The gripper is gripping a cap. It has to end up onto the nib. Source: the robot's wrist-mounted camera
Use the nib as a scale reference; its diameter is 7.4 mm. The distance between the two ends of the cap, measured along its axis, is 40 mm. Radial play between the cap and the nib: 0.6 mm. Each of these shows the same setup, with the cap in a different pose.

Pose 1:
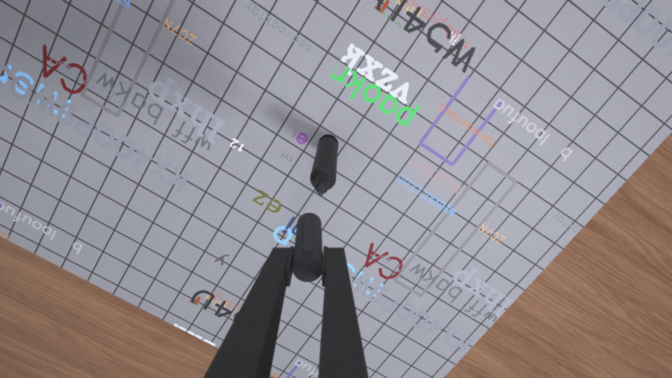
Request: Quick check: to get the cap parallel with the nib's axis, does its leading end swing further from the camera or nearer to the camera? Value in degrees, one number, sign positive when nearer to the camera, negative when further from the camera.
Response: 1
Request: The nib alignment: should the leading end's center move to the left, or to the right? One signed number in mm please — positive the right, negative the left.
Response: 3
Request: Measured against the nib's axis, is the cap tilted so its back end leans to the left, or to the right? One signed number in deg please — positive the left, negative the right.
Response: -4
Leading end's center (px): (309, 223)
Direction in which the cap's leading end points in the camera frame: [-0.05, -0.33, 0.94]
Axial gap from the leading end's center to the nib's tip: 22 mm

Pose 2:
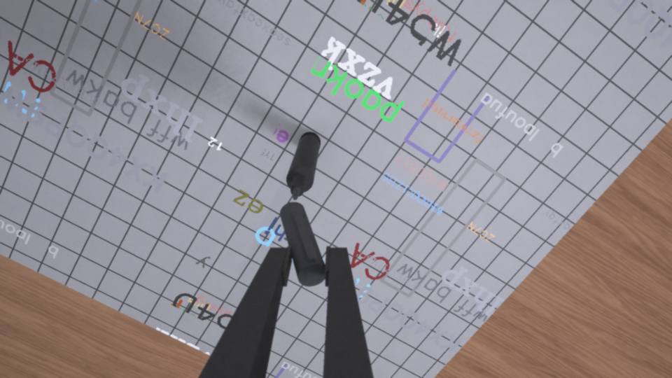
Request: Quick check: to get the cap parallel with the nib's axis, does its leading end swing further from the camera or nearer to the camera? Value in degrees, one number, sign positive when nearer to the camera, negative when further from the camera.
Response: -9
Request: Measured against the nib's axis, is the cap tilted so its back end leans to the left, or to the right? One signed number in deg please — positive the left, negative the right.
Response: -19
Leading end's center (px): (292, 211)
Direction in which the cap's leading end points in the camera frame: [-0.28, -0.54, 0.80]
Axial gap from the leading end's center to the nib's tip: 13 mm
